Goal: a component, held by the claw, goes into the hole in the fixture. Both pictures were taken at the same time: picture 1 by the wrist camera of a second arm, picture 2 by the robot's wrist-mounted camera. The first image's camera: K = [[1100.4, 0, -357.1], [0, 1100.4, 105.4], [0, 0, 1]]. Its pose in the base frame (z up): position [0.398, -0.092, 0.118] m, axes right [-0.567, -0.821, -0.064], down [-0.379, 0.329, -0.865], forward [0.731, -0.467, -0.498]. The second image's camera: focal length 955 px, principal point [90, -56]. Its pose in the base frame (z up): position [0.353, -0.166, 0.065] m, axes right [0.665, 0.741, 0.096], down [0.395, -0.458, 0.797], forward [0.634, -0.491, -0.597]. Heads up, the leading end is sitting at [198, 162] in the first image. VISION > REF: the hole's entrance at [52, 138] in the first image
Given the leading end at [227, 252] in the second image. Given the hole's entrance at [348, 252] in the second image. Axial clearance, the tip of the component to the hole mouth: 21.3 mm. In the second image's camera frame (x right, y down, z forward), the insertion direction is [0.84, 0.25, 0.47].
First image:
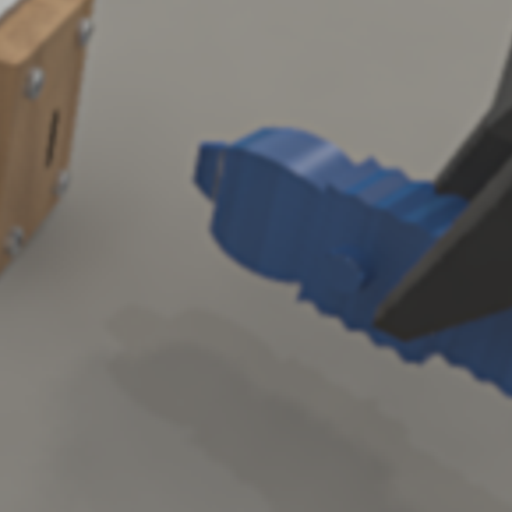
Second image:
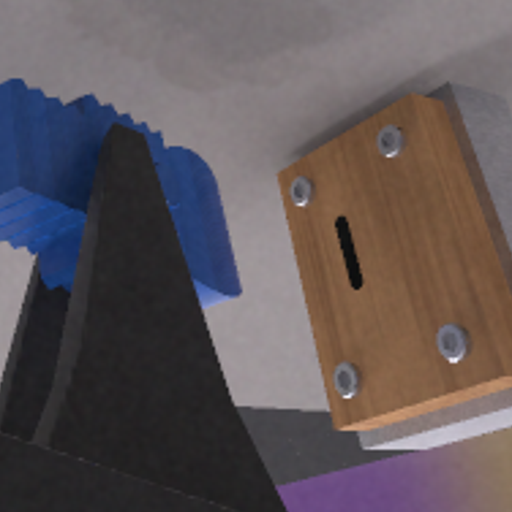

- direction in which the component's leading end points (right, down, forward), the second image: [0.60, 0.43, 0.67]
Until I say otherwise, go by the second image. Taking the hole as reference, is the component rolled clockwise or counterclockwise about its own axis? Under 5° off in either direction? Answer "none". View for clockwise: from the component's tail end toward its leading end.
none
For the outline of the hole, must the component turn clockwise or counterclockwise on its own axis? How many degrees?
2.6° clockwise
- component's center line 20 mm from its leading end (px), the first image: [325, 226]
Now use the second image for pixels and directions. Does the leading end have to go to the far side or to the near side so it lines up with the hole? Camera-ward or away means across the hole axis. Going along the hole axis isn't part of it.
near side
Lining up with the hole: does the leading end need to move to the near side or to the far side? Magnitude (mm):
2.5 mm to the near side
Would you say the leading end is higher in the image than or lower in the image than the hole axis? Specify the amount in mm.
2.3 mm lower
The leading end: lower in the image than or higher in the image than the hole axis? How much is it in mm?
2.3 mm lower
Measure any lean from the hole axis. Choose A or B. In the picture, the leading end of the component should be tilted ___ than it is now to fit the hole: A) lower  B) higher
B
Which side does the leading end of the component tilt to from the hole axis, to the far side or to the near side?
far side
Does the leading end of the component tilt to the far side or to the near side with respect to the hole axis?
far side
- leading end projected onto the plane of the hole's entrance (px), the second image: [336, 266]
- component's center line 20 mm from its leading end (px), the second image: [149, 219]
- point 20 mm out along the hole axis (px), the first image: [181, 175]
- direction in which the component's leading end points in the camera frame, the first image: [-0.50, -0.40, 0.77]
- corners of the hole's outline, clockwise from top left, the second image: [333, 219], [345, 213], [365, 286], [352, 292]
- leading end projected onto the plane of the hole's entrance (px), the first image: [60, 123]
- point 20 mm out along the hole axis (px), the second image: [247, 238]
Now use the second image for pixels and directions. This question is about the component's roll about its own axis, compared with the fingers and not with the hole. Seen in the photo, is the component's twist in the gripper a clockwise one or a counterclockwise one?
It's a clockwise twist.
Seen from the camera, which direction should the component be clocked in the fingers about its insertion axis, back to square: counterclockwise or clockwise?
counterclockwise
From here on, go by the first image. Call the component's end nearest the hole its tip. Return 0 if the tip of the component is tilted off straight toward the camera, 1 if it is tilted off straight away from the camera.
1
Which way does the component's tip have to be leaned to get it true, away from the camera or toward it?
Toward
